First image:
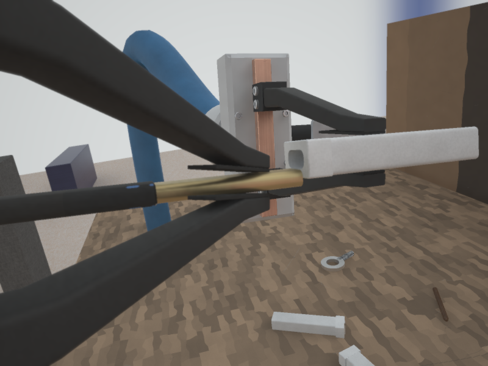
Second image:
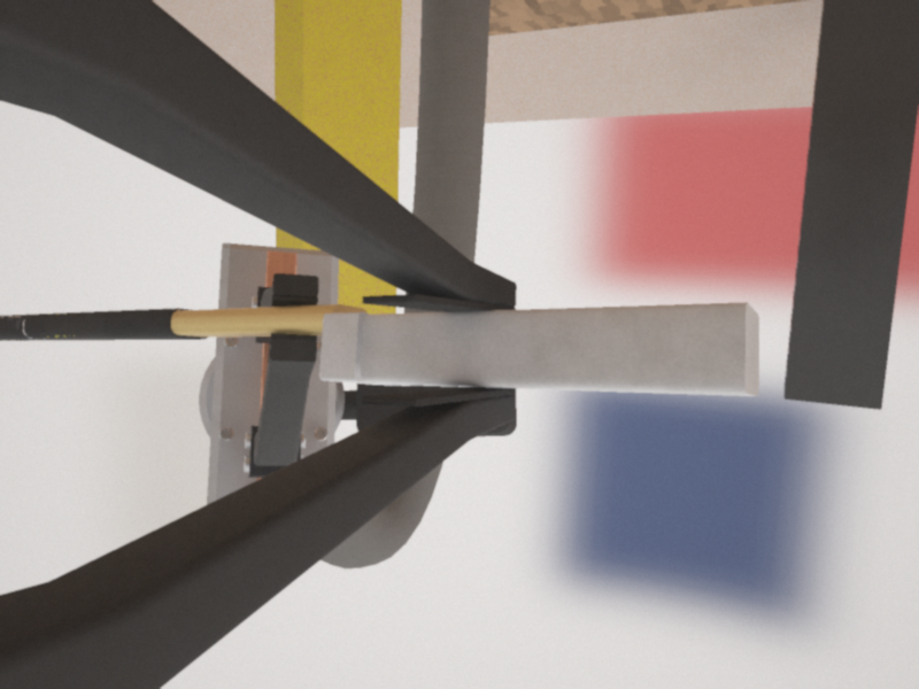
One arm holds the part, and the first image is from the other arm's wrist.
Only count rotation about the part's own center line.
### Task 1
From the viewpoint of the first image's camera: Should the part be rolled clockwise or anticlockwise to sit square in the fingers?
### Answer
Clockwise
